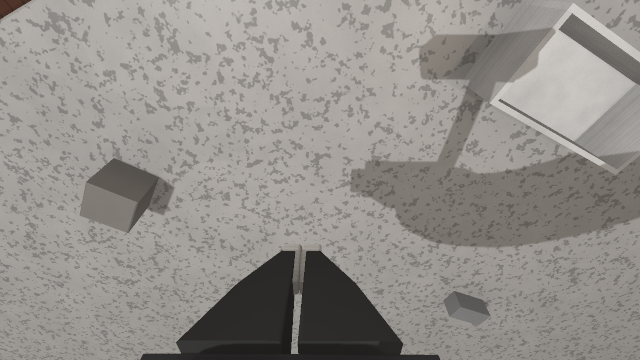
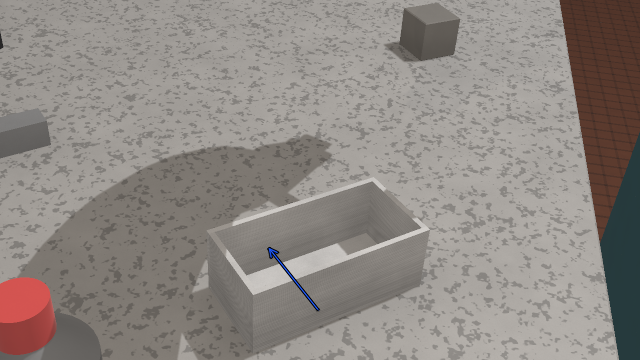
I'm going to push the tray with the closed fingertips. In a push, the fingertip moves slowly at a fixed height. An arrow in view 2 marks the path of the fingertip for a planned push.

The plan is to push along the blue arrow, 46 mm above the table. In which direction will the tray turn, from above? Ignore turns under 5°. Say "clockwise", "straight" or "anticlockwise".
clockwise

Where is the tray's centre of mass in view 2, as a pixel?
(317, 264)
